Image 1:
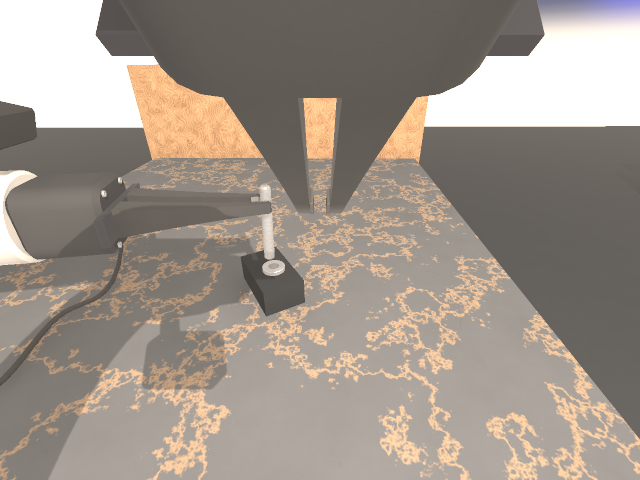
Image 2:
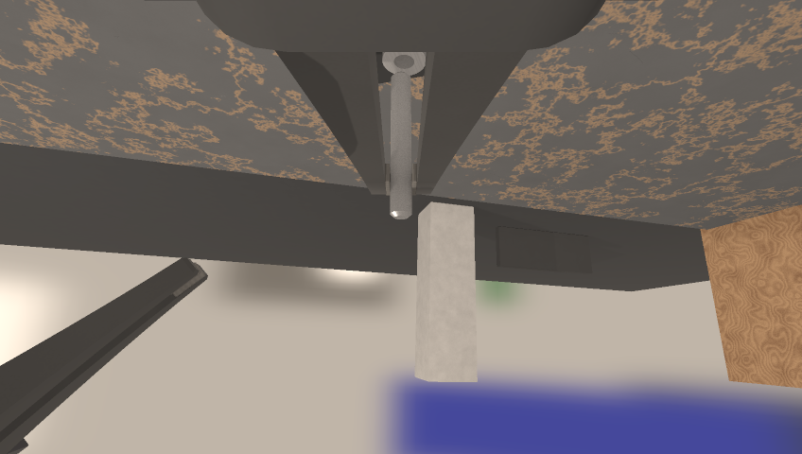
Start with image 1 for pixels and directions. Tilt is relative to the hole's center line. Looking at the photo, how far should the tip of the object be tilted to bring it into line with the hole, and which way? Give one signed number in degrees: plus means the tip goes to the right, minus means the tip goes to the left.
1.8°
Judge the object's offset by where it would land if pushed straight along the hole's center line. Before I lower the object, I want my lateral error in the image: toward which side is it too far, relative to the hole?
The left.
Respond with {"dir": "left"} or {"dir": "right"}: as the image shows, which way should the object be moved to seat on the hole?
{"dir": "right"}
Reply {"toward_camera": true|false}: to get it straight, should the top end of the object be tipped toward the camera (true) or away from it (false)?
{"toward_camera": true}
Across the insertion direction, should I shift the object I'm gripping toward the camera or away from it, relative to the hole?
I should shift it away from the camera.
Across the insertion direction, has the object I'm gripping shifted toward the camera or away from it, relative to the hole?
It has shifted toward the camera.
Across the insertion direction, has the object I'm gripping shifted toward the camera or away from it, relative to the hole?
It has shifted toward the camera.
